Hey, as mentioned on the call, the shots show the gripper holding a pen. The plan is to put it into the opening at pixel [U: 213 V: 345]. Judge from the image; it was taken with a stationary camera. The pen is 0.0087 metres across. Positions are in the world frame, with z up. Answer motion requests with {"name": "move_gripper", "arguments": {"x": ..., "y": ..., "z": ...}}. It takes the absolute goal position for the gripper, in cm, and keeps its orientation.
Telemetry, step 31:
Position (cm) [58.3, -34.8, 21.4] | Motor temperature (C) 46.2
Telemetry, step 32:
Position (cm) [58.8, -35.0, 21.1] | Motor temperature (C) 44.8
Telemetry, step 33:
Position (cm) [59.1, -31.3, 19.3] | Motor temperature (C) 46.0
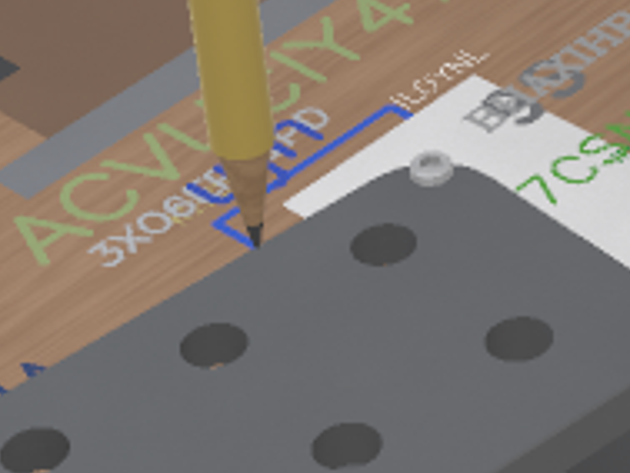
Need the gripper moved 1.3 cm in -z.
{"name": "move_gripper", "arguments": {"x": 59.1, "y": -31.3, "z": 18.0}}

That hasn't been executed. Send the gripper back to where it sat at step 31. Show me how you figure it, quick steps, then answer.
Now at [59.1, -31.3, 19.3]
Move by [-0.8, -3.5, 2.1]
x: 59.1 - 0.8 = 58.3
y: -31.3 - 3.5 = -34.8
z: 19.3 + 2.1 = 21.4
Answer: {"name": "move_gripper", "arguments": {"x": 58.3, "y": -34.8, "z": 21.4}}
